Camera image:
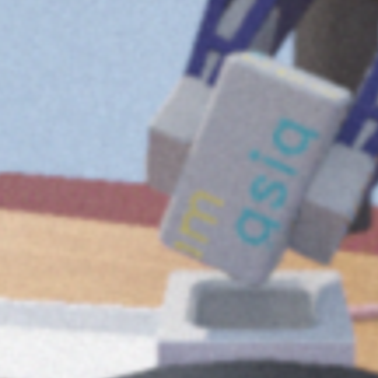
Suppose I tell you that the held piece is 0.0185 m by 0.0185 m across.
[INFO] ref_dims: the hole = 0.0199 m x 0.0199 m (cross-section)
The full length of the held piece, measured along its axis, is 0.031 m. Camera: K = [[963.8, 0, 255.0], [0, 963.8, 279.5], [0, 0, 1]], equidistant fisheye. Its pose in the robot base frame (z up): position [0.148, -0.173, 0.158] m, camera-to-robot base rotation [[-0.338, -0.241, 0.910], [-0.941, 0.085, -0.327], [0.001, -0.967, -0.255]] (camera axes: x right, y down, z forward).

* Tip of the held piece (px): (220, 252)
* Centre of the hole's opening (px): (255, 302)
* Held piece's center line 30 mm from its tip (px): (290, 82)
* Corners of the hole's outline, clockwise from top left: (198, 281), (312, 281), (319, 326), (191, 326)
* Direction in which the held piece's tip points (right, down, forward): [-0.37, 0.87, 0.32]
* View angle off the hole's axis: 68.0 degrees
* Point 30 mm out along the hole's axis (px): (255, 122)
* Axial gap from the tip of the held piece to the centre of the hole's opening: 8.4 mm
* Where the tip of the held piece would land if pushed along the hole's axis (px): (220, 300)
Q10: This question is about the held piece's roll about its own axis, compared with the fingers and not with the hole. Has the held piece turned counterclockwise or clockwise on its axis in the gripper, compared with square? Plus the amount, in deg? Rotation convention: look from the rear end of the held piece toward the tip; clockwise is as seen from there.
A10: 0.0 degrees
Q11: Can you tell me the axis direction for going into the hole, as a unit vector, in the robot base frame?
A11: [0.10, -0.04, -0.99]
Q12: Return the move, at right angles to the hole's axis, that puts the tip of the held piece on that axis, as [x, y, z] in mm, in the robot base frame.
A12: [-2.7, -5.1, -0.1]
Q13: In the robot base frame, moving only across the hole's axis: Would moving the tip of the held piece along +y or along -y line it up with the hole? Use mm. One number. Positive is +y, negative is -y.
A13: -5.1
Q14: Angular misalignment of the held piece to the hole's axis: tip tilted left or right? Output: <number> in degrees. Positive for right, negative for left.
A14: -21.8
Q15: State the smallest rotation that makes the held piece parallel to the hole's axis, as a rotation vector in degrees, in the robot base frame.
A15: [-20, 7, -2]
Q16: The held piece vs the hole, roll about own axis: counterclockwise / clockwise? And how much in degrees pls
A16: Clockwise, 13.6 degrees
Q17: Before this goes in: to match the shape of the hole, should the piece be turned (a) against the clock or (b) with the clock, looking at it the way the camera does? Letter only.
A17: a
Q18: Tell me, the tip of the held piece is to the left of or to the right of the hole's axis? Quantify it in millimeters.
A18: Left, 5.7 mm
